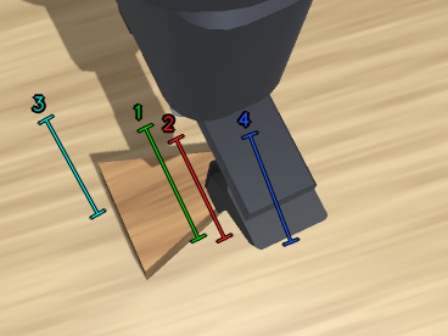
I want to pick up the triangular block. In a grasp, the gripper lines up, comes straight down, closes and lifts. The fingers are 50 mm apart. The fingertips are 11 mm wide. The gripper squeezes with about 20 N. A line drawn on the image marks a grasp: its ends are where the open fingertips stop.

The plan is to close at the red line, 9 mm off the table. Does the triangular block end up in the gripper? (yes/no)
yes
